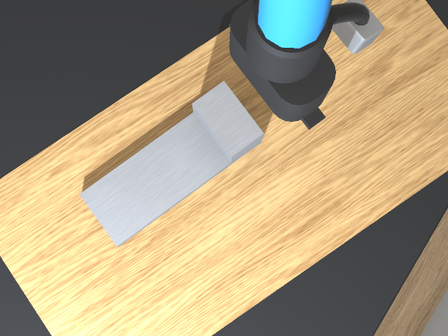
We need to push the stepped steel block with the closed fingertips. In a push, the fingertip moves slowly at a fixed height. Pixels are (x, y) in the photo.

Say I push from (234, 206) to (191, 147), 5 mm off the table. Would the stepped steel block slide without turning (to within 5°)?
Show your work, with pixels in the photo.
In the photo, it goes mostly up.
The center of mass is at (194, 149).
The push's line passes through the center of mass.
Pushing up, through the center of mass, slides it with almost no turn.
Answer: Yes.
